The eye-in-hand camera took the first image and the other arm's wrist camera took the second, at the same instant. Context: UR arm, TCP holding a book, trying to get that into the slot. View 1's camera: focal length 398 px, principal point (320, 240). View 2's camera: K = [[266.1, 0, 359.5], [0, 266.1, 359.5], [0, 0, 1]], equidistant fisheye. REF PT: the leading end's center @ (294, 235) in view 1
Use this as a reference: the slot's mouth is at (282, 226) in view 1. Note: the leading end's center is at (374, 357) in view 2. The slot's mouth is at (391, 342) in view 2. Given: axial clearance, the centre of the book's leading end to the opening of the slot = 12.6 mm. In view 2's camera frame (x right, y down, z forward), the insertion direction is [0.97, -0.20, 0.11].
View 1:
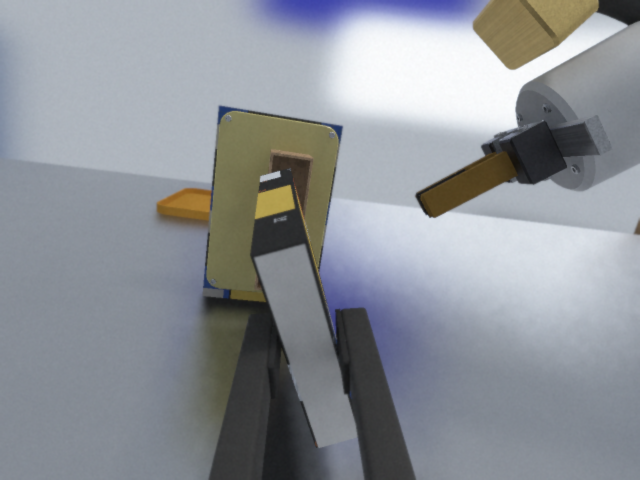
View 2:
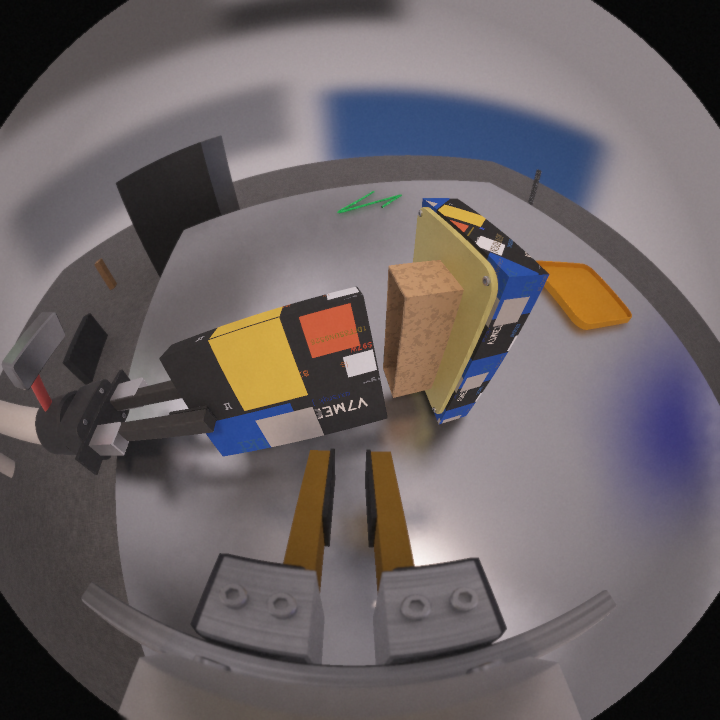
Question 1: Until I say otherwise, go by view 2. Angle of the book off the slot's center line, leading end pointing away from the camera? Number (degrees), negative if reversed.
-4

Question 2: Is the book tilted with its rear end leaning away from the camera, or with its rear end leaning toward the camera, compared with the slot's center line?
away

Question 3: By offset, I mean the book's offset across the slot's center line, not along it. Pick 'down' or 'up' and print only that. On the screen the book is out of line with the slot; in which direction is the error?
down

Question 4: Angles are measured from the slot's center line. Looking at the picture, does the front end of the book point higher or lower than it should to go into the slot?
higher

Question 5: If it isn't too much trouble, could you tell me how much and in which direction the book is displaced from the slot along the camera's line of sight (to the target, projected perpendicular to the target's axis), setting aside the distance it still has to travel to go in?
2.5 mm toward the camera

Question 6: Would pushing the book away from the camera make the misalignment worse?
No

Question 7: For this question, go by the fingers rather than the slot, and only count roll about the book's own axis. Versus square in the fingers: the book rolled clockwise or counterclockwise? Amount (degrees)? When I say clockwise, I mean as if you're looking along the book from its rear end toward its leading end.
counterclockwise, 11°

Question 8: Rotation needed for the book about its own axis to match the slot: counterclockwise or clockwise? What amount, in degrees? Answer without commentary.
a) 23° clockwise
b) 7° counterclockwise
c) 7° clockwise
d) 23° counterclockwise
a
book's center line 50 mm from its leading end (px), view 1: (299, 270)
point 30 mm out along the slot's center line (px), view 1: (284, 238)
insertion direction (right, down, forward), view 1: [-0.12, -0.27, 0.96]
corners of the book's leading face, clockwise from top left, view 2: (357, 286), (363, 294), (387, 417), (381, 401)
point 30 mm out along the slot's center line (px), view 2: (342, 352)
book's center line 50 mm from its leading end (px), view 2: (291, 379)
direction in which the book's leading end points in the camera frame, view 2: [0.96, -0.26, 0.05]
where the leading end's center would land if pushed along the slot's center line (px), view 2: (394, 353)
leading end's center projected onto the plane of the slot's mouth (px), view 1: (293, 230)

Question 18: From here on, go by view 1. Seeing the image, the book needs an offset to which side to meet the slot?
The left

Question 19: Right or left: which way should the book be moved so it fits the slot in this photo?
left

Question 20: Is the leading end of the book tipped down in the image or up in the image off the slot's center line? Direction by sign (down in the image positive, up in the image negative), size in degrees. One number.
-5

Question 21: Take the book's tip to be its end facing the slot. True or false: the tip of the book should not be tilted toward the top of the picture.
True
